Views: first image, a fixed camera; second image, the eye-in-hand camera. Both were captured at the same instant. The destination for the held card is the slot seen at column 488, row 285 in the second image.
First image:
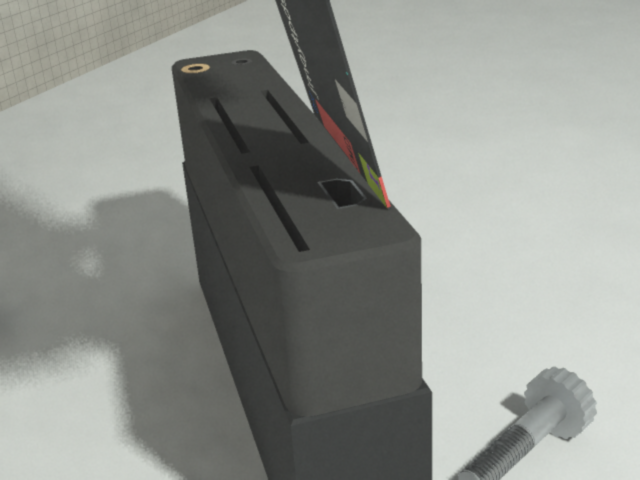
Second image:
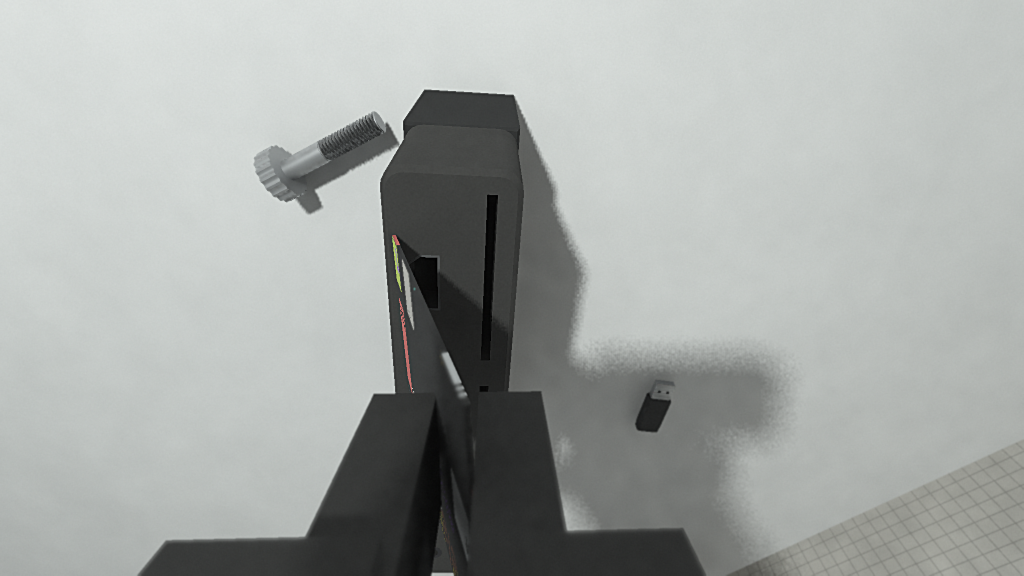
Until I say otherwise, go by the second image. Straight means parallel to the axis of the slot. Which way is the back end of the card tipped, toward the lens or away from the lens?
Toward the lens
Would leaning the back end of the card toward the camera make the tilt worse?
Yes
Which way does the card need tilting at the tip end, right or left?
Right
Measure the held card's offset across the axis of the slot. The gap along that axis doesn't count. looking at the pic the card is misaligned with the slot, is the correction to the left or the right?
to the right
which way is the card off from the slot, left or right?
left
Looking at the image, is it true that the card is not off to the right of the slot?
Yes
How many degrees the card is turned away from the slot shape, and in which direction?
3° counterclockwise
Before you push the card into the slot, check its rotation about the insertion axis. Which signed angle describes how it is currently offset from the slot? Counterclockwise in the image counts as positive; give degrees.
+3°
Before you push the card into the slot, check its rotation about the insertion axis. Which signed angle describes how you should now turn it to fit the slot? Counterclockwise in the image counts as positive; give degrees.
-3°
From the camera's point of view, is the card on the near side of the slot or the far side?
The far side.
